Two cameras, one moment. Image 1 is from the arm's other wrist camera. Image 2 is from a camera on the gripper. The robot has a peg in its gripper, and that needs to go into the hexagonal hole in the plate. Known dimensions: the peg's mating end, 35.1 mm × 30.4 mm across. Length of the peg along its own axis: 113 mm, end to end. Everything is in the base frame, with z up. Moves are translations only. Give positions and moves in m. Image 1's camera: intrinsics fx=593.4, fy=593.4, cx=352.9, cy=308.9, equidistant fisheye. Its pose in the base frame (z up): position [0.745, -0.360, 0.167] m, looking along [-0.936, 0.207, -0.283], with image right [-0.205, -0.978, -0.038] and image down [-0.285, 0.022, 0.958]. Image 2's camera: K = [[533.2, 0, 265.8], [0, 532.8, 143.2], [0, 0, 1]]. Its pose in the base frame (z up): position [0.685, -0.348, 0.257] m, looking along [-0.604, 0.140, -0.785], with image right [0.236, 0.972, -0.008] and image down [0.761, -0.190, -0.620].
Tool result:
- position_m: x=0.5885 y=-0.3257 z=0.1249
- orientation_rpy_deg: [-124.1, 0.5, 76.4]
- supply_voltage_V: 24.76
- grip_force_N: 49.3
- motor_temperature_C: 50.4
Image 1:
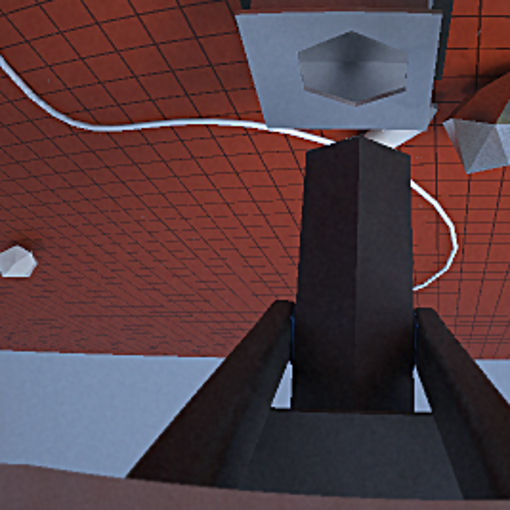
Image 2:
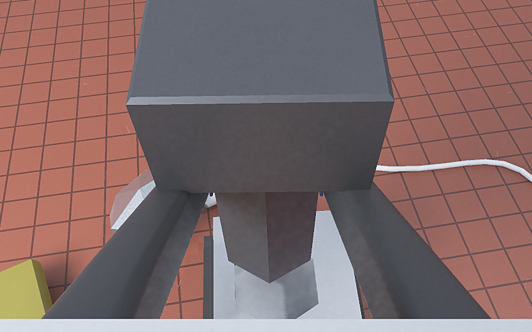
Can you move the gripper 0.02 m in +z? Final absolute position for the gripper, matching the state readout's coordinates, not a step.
x=0.5885 y=-0.3257 z=0.1449
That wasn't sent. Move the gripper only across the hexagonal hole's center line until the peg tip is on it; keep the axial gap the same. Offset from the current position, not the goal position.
x=0.0022 y=0.0021 z=0.0000
